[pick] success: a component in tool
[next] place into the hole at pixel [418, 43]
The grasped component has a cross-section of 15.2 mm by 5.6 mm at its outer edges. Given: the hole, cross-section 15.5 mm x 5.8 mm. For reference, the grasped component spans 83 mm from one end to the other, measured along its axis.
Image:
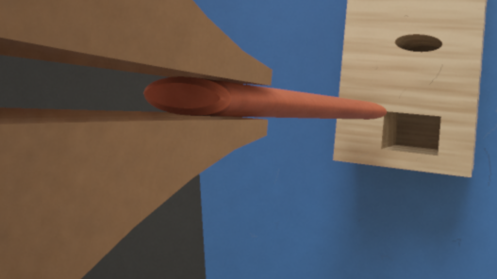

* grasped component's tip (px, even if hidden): (363,110)
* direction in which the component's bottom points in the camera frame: [0.33, 0.07, 0.94]

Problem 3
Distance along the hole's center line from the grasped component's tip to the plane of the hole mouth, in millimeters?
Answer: Hard to tell from nearly end-on: roughly 8 to 24 mm. A look from the side would help.
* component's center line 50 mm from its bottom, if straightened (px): (303,106)
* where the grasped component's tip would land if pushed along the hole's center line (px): (371,110)

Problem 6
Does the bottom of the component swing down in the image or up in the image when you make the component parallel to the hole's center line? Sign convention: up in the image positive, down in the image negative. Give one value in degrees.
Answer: 1

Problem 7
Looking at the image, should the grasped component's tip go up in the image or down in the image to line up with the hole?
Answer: up

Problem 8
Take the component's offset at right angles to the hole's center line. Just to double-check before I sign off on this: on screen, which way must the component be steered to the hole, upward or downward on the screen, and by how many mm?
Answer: Upward, 21.7 mm
